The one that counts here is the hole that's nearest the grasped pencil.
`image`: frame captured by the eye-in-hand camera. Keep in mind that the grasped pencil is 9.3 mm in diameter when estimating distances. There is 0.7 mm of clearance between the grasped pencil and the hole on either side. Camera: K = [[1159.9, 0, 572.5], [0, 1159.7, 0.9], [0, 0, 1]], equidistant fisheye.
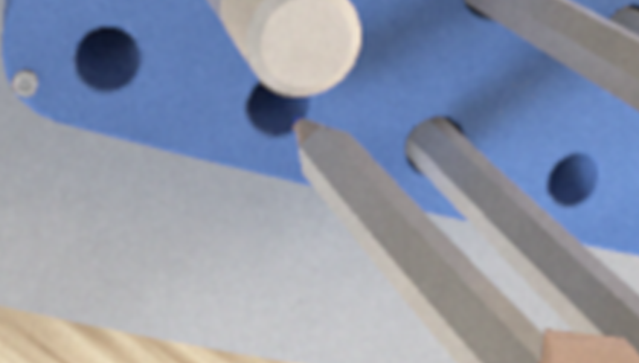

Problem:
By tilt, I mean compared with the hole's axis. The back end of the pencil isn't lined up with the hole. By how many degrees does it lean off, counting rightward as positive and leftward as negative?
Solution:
+4°

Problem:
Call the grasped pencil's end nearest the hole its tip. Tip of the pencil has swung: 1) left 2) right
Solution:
1

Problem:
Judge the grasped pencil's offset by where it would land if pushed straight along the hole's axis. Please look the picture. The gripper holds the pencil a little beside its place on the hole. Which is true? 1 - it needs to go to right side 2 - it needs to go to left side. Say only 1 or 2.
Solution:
2

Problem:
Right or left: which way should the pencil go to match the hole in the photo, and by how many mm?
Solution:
Left, 1.6 mm

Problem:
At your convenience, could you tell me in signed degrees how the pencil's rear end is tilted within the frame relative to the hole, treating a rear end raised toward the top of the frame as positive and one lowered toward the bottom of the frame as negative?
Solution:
-3°

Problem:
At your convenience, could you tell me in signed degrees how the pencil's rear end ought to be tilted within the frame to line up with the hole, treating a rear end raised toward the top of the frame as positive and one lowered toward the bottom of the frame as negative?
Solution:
+3°

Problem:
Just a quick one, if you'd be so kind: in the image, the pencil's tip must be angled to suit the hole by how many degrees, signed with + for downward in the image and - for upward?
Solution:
+3°
